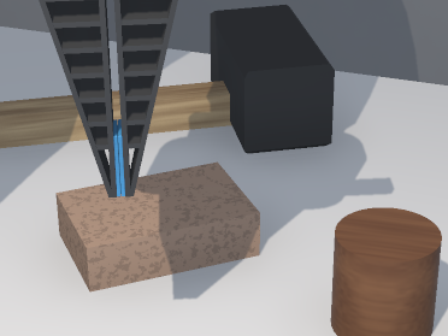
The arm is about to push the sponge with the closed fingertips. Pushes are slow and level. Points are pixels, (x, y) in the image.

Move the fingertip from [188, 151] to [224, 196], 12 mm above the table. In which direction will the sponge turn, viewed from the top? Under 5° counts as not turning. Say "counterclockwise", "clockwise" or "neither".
clockwise

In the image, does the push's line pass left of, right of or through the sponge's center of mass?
Right of it

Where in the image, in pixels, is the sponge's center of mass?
[156, 223]

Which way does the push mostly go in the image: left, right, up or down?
down
